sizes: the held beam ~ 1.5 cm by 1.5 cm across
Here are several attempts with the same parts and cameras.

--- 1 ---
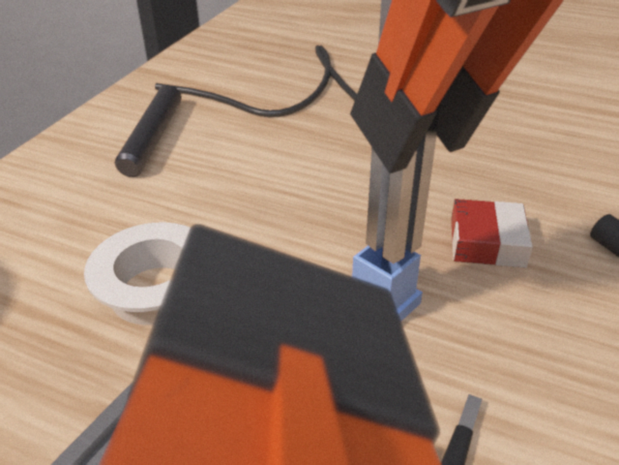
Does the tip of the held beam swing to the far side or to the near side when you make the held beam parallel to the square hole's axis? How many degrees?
0.2 deg to the near side
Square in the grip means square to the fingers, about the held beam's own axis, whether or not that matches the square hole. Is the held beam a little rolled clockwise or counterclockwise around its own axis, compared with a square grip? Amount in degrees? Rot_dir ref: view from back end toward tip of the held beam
9.1 deg counterclockwise
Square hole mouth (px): (387, 255)
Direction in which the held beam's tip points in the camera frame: [0.01, 0.77, 0.64]
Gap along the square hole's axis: 6.4 mm

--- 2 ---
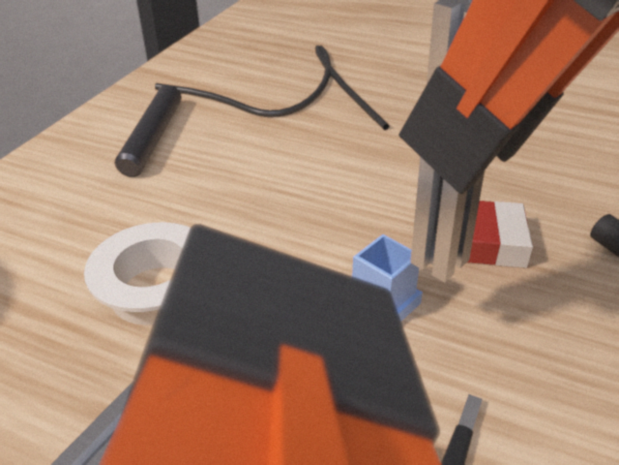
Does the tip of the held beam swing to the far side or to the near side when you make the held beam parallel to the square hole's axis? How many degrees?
2.4 deg to the near side
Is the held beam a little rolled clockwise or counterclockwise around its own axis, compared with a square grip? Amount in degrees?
0.0 deg
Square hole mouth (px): (387, 255)
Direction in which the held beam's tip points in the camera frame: [0.04, 0.75, 0.66]
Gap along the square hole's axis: 10.4 mm

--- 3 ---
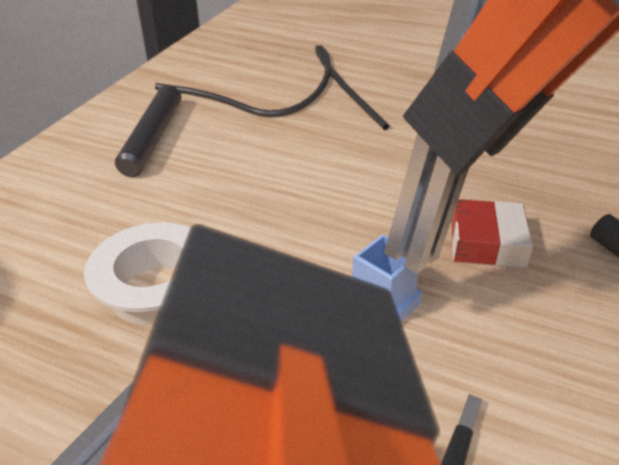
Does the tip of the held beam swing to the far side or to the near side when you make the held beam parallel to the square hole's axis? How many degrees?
6.2 deg to the far side
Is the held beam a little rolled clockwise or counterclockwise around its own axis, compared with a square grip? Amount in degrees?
0.0 deg
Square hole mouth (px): (387, 255)
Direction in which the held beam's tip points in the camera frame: [-0.15, 0.81, 0.57]
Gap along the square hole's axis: 6.9 mm

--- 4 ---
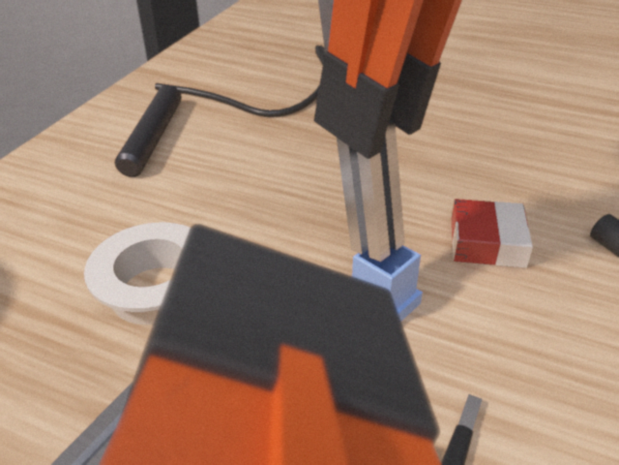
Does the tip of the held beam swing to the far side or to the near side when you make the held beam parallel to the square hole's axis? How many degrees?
8.3 deg to the far side
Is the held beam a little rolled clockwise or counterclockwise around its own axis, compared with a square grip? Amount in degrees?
0.0 deg
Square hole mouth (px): (387, 255)
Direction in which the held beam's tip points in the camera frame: [0.15, 0.86, 0.49]
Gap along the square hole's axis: 1.9 mm

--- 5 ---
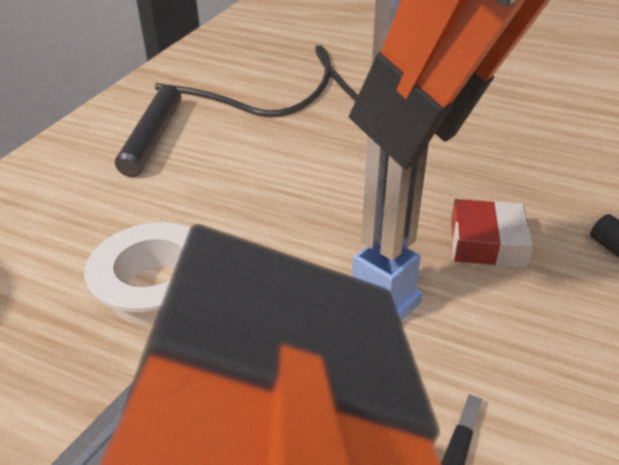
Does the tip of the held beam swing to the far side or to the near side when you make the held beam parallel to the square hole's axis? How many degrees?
0.0 deg
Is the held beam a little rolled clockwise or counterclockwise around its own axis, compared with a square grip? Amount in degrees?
0.0 deg
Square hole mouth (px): (387, 255)
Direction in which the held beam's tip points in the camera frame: [0.01, 0.77, 0.64]
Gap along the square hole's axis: 6.9 mm

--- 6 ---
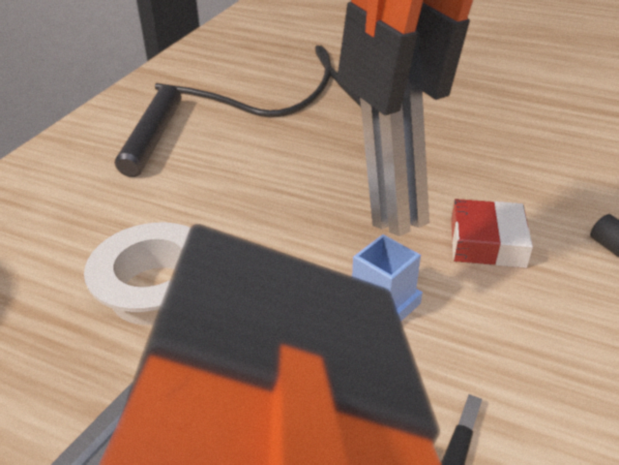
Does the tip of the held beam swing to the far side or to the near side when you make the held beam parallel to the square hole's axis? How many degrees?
14.7 deg to the far side
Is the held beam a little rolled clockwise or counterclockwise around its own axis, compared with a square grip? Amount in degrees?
0.0 deg
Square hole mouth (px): (387, 255)
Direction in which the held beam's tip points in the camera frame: [0.13, 0.91, 0.40]
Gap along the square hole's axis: 16.7 mm
